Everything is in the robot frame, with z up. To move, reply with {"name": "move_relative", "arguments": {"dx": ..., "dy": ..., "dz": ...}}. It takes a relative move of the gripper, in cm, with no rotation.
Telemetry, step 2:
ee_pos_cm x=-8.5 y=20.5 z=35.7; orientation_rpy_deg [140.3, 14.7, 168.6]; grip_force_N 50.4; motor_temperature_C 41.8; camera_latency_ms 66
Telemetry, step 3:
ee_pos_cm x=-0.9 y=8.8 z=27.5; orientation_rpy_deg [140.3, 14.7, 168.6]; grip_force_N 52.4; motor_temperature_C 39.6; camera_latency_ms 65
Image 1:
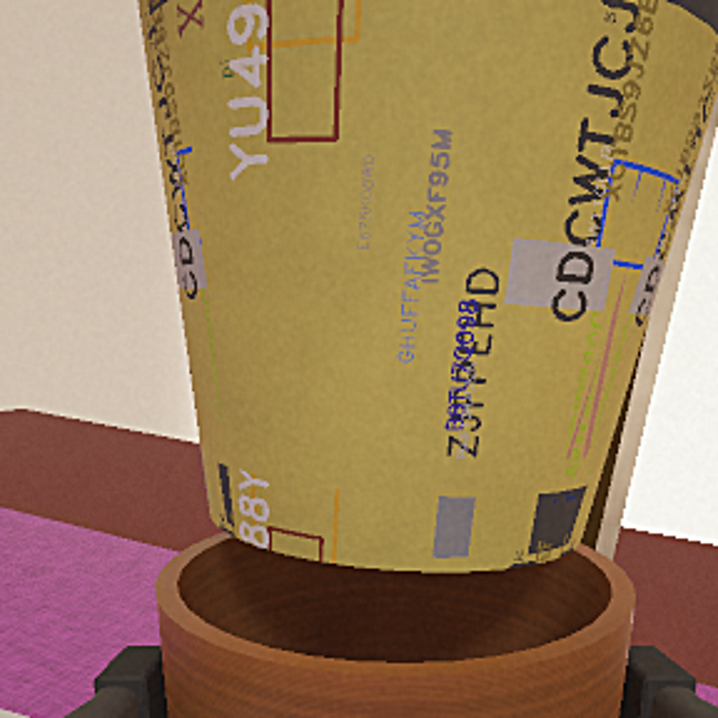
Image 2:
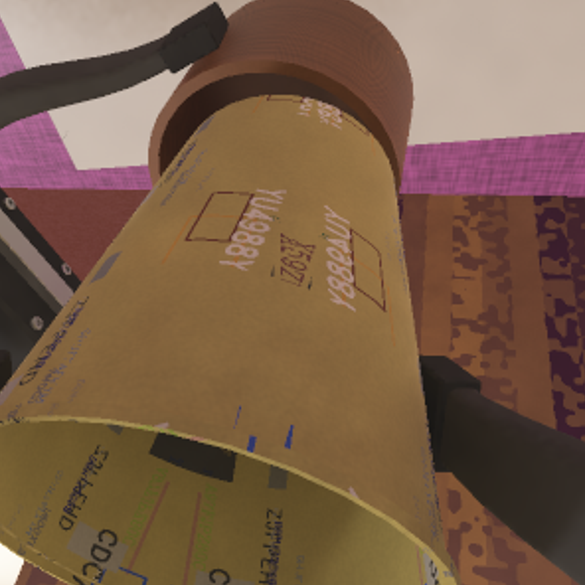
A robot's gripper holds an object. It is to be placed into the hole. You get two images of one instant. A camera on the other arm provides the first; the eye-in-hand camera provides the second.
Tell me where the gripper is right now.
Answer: x=-0.9 y=8.8 z=27.5
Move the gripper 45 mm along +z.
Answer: {"name": "move_relative", "arguments": {"dx": 0.0, "dy": 0.0, "dz": 4.5}}
